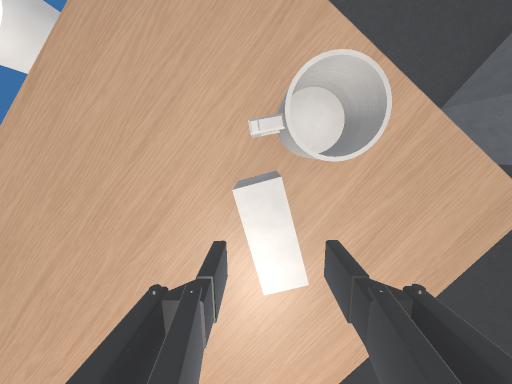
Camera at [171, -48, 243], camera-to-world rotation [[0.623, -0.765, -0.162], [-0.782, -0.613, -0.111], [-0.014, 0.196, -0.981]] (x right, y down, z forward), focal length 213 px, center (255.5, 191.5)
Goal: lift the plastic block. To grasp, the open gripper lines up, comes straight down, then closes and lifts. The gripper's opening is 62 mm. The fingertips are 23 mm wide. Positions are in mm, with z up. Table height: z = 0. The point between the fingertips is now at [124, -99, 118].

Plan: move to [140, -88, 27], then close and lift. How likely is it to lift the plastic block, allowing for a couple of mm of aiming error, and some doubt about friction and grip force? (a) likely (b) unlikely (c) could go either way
b

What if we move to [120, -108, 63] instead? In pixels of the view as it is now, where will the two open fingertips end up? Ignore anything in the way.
[242, 237] and [311, 237]

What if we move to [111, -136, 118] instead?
[260, 304] and [353, 304]

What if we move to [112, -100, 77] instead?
[226, 245] and [301, 245]

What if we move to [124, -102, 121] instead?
[229, 264] and [329, 264]

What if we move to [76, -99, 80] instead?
[199, 276] and [272, 276]

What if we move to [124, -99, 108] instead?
[229, 251] and [319, 251]
